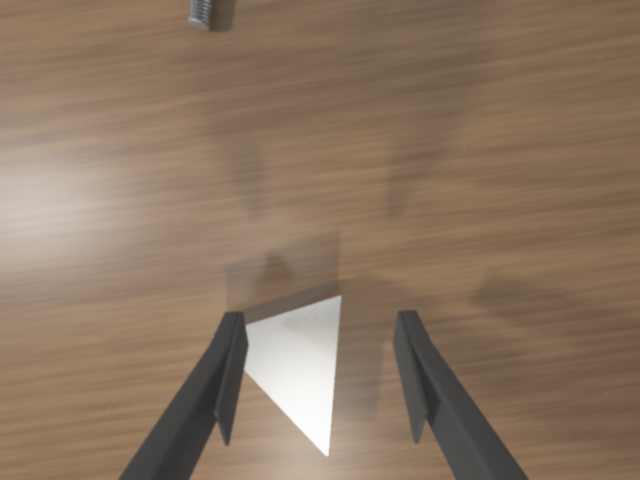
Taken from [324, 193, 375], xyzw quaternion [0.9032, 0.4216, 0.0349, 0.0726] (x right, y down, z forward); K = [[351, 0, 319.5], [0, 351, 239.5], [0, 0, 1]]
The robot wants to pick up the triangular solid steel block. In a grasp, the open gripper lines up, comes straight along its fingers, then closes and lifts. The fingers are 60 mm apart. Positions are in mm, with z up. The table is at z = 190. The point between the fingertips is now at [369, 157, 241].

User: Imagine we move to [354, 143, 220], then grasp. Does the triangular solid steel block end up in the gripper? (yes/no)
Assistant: no
